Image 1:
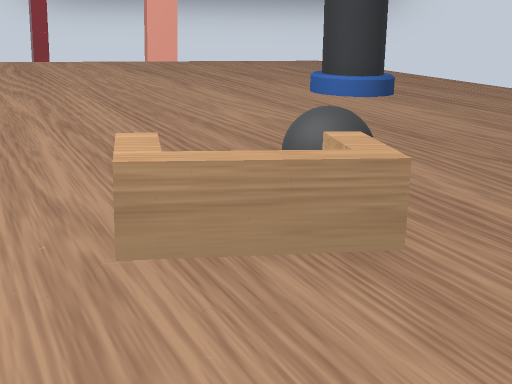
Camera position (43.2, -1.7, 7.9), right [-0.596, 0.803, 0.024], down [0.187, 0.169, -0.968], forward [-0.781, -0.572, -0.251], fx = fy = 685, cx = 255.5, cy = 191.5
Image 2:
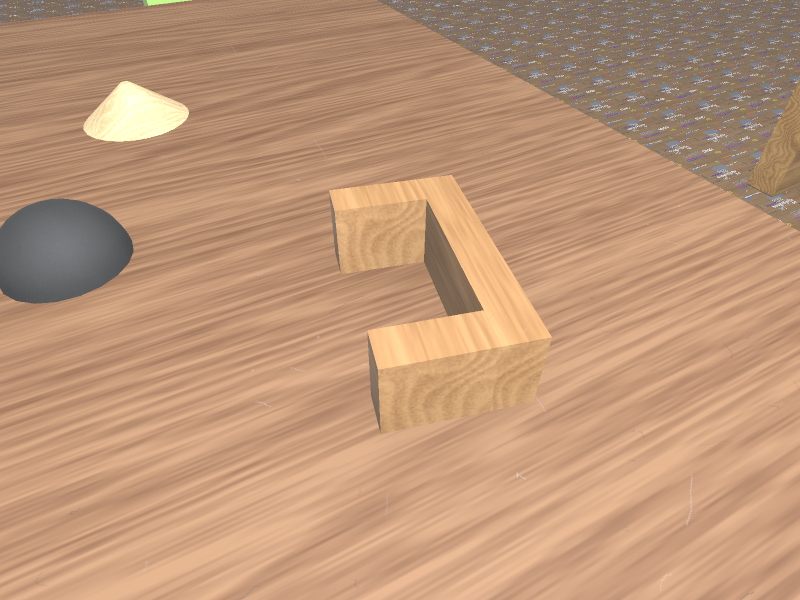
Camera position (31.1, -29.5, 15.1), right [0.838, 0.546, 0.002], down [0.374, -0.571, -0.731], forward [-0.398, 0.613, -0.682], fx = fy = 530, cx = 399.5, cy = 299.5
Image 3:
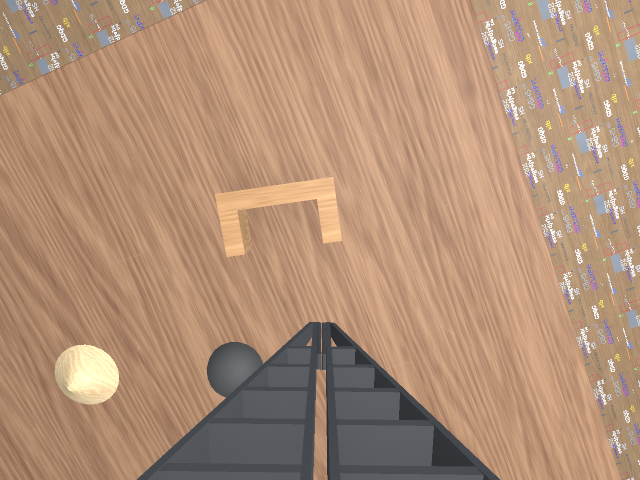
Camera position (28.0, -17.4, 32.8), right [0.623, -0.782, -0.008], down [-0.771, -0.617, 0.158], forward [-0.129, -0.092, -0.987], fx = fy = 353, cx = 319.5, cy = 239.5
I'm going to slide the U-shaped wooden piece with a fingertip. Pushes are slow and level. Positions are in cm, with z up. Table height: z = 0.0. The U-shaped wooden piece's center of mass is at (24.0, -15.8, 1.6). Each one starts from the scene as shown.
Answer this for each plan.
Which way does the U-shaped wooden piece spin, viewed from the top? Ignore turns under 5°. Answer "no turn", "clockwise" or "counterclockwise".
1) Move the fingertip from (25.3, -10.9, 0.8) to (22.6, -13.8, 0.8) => counterclockwise
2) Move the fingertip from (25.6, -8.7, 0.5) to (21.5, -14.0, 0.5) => counterclockwise
